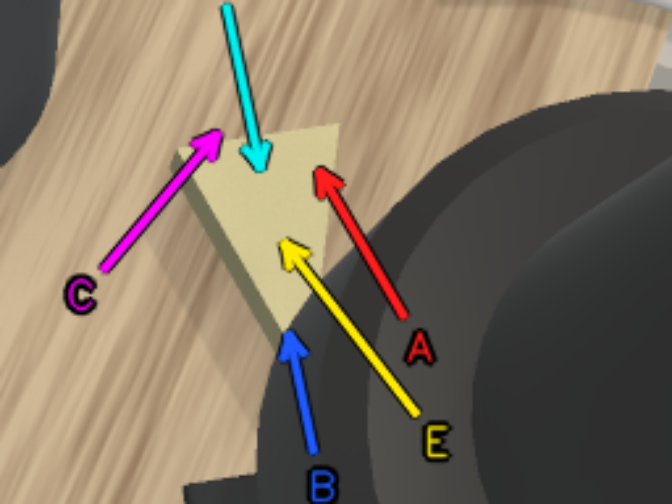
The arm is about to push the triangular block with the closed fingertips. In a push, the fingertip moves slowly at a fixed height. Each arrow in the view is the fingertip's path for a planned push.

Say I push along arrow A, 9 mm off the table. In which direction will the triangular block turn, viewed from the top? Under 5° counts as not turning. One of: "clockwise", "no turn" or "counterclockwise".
counterclockwise
